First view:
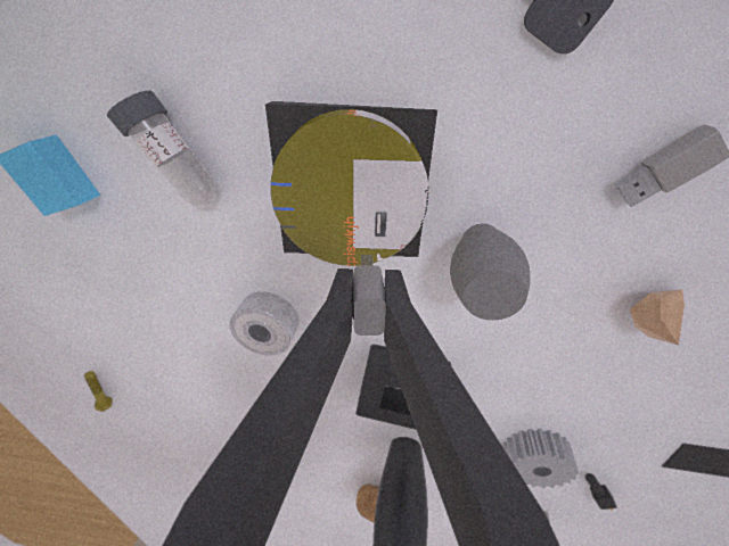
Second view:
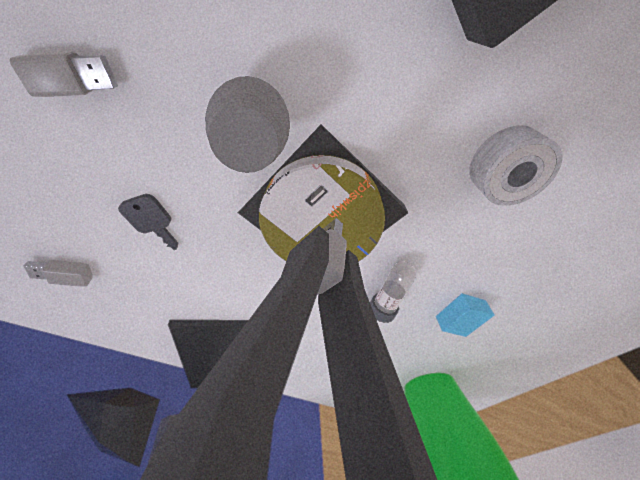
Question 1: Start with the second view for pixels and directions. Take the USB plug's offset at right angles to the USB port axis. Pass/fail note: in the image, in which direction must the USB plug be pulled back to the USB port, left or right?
Left
